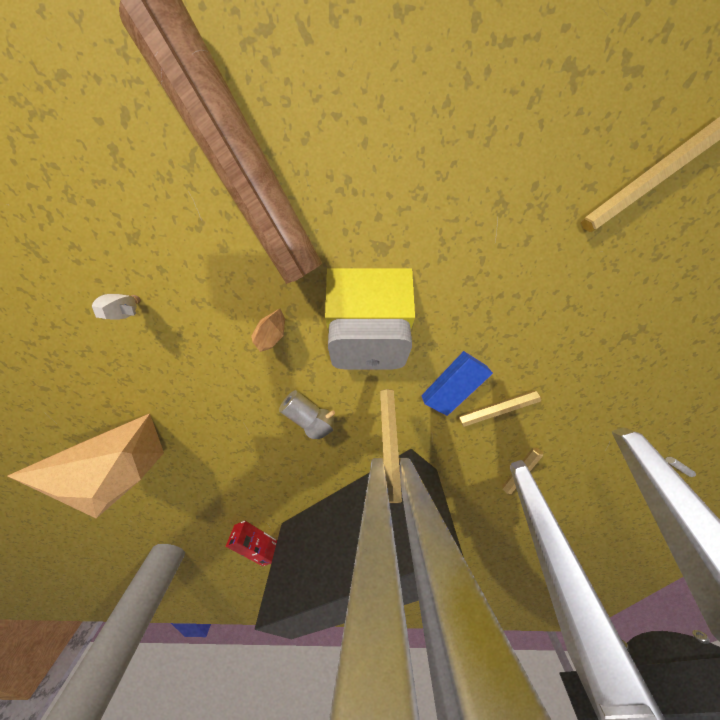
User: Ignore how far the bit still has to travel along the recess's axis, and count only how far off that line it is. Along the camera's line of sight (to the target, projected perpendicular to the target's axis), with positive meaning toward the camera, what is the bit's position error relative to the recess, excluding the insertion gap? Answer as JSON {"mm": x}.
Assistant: {"mm": -5.5}
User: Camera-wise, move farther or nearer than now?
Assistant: Nearer
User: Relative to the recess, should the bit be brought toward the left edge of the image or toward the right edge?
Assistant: It should be brought toward the left edge.
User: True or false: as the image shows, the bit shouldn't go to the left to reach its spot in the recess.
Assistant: False
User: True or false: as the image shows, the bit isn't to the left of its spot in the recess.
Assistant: True
